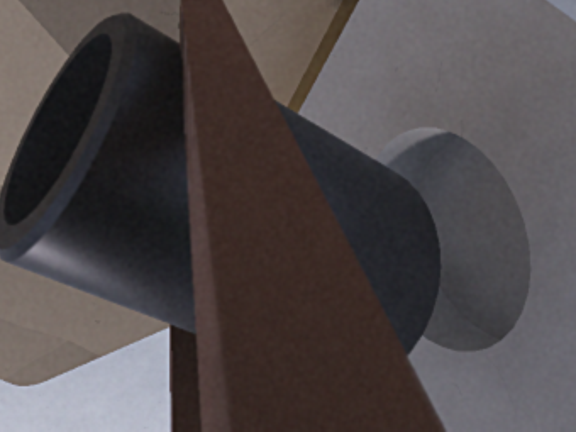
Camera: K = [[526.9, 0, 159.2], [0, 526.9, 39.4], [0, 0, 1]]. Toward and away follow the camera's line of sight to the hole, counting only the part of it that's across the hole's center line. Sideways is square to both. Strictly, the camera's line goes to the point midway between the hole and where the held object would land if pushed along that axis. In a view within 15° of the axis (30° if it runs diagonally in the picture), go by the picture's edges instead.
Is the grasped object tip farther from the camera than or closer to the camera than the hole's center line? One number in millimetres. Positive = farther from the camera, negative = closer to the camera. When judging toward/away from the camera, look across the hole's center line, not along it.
2.9
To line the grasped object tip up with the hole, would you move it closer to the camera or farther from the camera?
Closer
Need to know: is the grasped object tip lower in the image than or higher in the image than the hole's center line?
Lower
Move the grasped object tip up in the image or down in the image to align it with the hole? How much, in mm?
4.5 mm up
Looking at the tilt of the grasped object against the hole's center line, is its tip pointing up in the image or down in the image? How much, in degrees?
20 deg down
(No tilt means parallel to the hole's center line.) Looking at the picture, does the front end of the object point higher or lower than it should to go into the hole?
lower
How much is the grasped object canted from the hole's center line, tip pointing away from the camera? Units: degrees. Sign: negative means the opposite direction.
13
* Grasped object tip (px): (342, 263)
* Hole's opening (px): (431, 232)
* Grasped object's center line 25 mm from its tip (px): (220, 203)
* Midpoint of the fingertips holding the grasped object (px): (189, 133)
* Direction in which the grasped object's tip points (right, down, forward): [0.81, 0.48, 0.33]
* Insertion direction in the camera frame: [0.95, 0.10, 0.28]
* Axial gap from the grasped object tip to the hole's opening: 16.1 mm
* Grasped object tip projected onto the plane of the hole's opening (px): (424, 260)
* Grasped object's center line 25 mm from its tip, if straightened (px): (195, 267)
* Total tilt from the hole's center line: 24 deg
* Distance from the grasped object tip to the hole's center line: 5.3 mm
